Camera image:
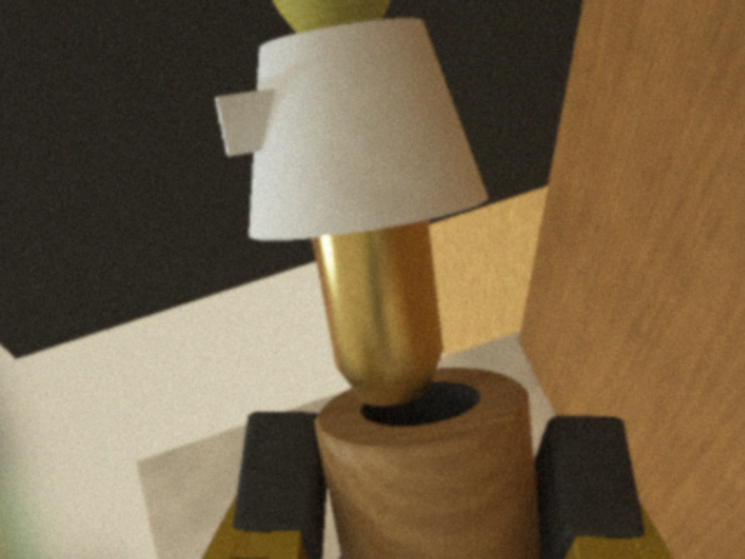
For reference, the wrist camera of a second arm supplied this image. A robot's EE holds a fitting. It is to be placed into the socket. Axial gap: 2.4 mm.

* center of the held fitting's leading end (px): (394, 392)
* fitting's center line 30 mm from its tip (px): (353, 119)
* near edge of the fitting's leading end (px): (395, 404)
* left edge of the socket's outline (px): (360, 411)
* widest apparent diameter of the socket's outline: 120 px
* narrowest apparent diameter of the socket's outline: 43 px
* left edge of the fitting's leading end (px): (359, 397)
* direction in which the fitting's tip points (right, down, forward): [0.15, 0.92, 0.37]
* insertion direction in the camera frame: [0.15, 0.92, 0.37]
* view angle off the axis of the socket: 69.1 degrees
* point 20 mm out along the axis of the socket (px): (397, 235)
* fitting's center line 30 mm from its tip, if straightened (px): (353, 119)
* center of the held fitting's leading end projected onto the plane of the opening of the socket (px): (397, 411)

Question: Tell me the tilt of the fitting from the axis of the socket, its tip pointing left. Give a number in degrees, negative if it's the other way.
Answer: 0.0

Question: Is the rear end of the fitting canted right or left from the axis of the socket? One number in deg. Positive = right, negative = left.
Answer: 0.0

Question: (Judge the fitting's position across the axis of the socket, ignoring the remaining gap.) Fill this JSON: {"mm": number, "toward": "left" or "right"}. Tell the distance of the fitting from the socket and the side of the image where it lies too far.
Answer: {"mm": 2.9, "toward": "left"}

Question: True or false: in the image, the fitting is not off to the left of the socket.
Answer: False

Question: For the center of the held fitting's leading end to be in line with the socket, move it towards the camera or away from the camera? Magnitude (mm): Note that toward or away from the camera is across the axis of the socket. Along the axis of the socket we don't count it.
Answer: away, 1.8 mm

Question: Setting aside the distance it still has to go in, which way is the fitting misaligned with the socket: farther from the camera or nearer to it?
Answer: Nearer
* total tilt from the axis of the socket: 0.0 degrees
